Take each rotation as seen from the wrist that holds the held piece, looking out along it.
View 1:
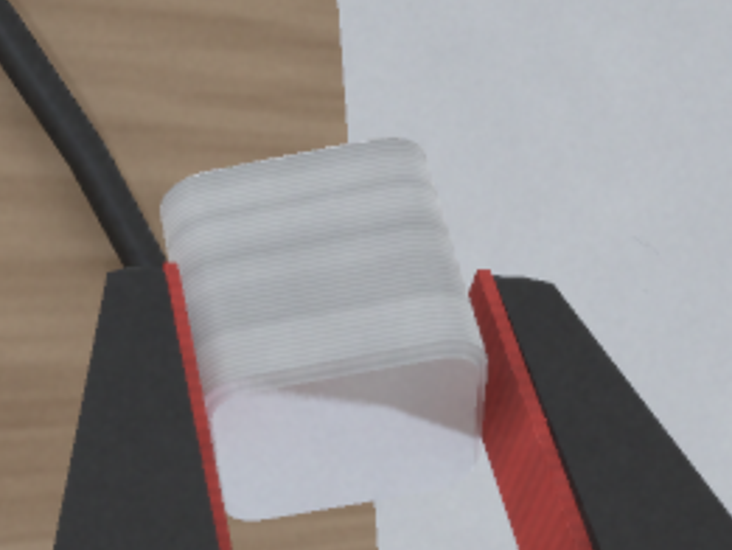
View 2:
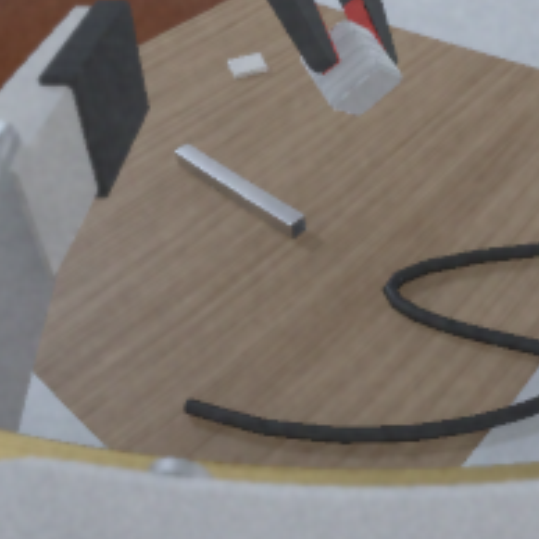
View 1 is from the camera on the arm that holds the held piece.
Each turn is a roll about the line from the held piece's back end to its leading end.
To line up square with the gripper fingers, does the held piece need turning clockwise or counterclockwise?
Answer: clockwise
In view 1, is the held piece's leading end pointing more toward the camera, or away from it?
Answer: away
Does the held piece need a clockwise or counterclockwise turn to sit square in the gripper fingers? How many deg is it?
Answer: clockwise, 16°
